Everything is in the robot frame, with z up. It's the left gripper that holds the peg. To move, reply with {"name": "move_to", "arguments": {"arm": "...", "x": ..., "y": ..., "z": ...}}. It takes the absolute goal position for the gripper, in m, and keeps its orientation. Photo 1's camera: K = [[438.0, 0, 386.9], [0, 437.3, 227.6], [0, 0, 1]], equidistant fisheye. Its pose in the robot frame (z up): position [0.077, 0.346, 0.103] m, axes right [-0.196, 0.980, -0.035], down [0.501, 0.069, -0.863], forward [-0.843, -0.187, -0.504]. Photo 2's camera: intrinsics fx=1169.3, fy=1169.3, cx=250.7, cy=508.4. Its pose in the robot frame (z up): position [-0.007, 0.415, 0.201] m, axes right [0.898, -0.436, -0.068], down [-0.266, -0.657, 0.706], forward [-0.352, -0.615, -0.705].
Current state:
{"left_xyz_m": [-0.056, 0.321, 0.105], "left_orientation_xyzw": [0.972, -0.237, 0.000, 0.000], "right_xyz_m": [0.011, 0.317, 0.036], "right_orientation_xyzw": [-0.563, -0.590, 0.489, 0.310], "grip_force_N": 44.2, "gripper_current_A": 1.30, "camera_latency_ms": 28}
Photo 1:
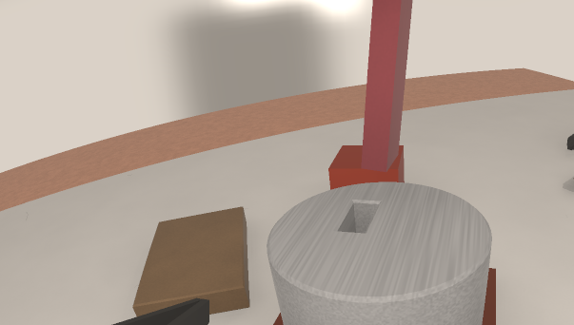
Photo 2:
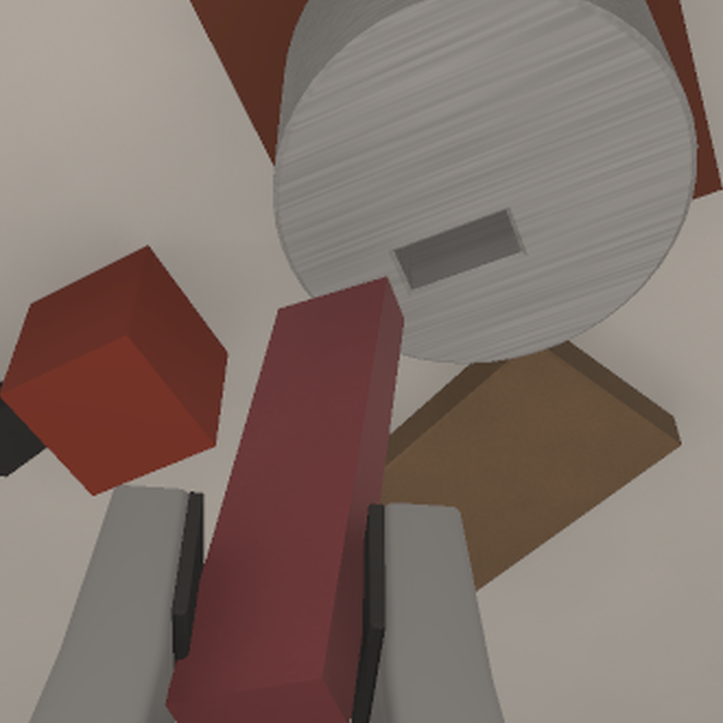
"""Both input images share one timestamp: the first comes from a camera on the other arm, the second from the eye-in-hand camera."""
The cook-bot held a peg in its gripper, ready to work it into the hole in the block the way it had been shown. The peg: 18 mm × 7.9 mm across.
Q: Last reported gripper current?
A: 1.30 A

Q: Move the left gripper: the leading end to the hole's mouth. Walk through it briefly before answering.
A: Now at [-0.056, 0.321, 0.105]
Move by [0.018, -0.003, -0.010]
x: -0.056 + 0.018 = -0.038
y: 0.321 - 0.003 = 0.318
z: 0.105 - 0.010 = 0.095
Final answer: {"name": "move_to", "arguments": {"arm": "left", "x": -0.038, "y": 0.318, "z": 0.095}}
